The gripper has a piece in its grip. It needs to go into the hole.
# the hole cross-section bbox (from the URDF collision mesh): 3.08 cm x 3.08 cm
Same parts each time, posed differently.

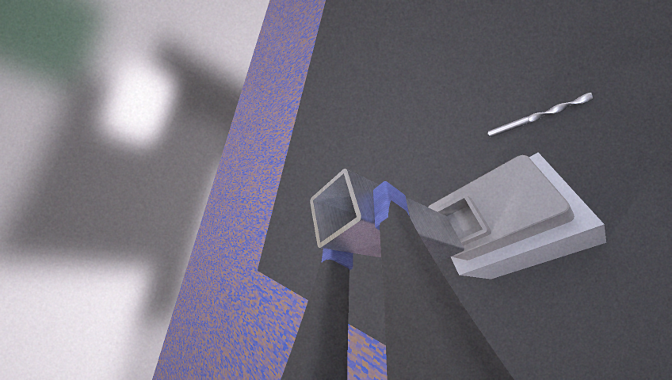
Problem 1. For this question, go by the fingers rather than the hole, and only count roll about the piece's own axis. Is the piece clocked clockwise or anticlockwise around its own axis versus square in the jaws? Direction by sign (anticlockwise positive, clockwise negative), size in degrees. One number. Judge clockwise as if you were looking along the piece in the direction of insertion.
0
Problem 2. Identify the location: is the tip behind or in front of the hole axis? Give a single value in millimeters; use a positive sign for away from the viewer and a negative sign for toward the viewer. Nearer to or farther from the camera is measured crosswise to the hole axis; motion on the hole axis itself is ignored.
-5.2
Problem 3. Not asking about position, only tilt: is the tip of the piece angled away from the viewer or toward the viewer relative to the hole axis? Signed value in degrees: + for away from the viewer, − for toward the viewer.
0

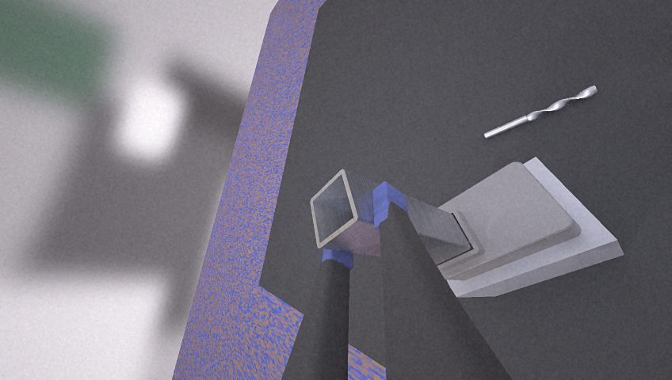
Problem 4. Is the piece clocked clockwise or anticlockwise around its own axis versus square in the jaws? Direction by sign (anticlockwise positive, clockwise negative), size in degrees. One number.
0
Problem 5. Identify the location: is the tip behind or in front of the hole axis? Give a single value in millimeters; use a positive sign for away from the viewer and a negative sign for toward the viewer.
0.0
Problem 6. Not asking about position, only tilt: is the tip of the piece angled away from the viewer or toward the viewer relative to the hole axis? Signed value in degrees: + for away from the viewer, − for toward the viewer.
0

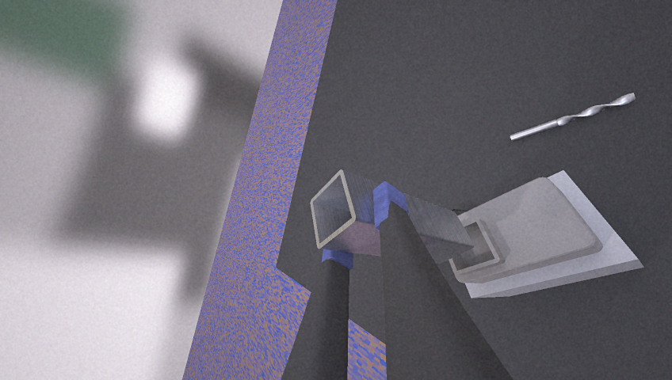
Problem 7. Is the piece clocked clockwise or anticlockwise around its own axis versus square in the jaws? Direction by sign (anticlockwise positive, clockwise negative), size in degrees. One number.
0
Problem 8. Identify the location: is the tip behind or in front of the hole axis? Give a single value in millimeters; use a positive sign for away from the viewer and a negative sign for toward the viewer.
+2.3
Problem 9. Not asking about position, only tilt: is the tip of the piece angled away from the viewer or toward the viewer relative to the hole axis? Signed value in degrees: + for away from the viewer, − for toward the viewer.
0

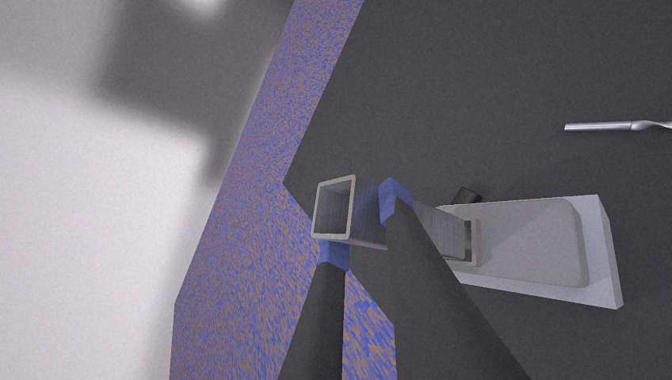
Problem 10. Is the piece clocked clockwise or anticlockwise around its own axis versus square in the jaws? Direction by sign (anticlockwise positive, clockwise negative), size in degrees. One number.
-28
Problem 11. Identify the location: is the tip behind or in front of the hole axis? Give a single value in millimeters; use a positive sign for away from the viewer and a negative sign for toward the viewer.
+0.1
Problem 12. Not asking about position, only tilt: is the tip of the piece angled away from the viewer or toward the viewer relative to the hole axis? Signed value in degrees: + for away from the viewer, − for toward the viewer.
0

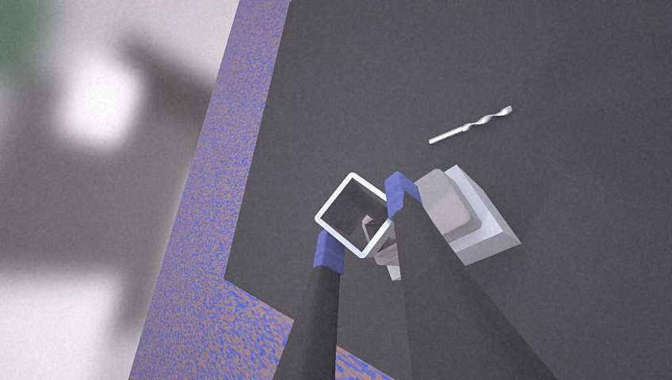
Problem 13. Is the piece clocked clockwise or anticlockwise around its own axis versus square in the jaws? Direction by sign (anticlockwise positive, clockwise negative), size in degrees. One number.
+22
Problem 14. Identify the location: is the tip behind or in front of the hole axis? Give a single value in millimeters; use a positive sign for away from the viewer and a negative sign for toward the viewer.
+5.4
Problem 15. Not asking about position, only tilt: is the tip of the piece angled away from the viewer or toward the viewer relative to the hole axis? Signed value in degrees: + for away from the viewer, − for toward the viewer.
+32
